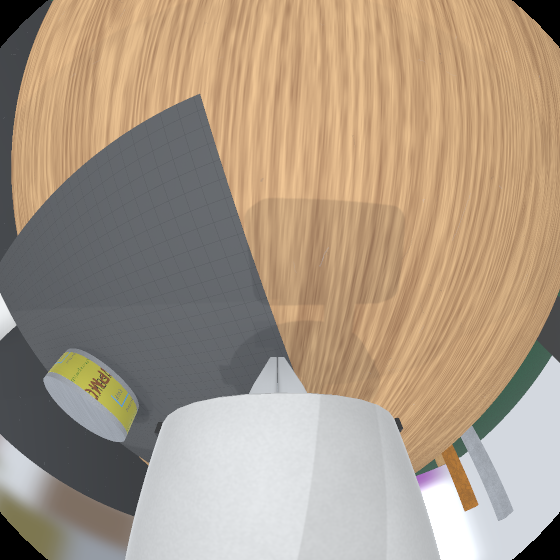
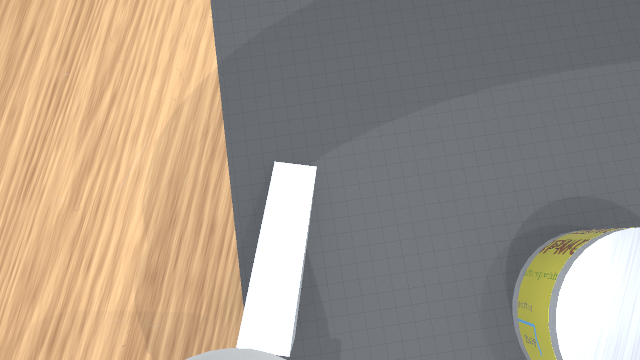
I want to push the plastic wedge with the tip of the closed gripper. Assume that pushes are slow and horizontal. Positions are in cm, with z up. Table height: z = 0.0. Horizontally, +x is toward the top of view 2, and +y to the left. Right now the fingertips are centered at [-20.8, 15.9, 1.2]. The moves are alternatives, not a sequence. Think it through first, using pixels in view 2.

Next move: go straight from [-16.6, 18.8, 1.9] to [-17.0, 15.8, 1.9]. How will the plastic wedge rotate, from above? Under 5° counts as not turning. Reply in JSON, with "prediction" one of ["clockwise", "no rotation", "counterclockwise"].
Center of mass: [279, 272]
Path: [193, 320] to [260, 329]
Looking along the push, its line passes 2.5 cm right of the center of mass.
Pushing on the right turns it counterclockwise.
Answer: {"prediction": "counterclockwise"}

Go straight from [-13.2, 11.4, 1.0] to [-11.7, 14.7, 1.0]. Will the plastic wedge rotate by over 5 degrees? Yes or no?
Center of mass: [279, 272]
Path: [354, 242] to [287, 212]
Looking along the push, its line passes 2.8 cm right of the center of mass.
Pushing on the right turns it counterclockwise.
Answer: Yes

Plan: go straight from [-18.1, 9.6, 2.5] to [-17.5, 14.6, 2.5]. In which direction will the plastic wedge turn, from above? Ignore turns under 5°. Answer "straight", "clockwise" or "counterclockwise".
Center of mass: [279, 272]
Path: [401, 359] to [284, 344]
Looking along the push, its line passes 2.8 cm left of the center of mass.
Pushing on the left turns it clockwise.
Answer: clockwise

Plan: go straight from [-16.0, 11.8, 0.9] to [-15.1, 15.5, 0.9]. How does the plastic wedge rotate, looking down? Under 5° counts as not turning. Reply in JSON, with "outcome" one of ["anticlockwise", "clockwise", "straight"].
Center of mass: [279, 272]
Path: [346, 301] to [270, 283]
Looking along the push, its line passes 0.6 cm left of the center of mass.
Pushing on the left turns it clockwise.
Answer: {"outcome": "clockwise"}

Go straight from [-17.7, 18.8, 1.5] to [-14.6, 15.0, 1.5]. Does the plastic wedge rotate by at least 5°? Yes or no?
Center of mass: [279, 272]
Path: [194, 343] to [278, 273]
Looking along the push, its line passes 0.1 cm right of the center of mass.
The fingertip meets that side 46° from head-on, so it slides along it, and the force ends up right of the center of mass.
That turns it counterclockwise.
Answer: Yes
